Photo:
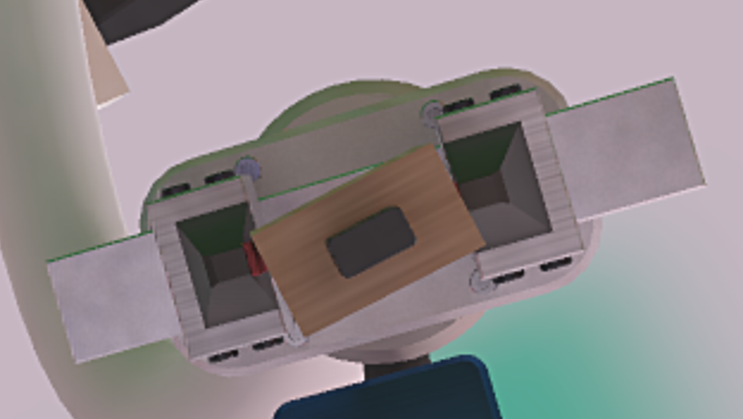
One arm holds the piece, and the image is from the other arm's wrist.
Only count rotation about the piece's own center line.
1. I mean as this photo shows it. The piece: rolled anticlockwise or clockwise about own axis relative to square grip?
anticlockwise
